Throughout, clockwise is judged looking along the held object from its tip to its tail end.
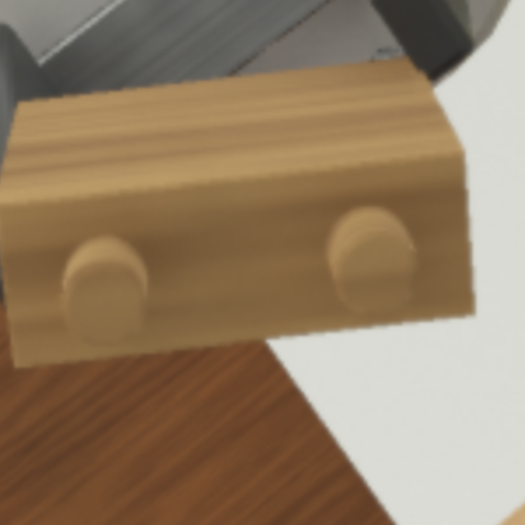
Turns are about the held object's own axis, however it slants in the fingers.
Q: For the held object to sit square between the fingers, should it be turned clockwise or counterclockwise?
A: Counterclockwise
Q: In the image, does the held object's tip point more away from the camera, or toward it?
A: Toward
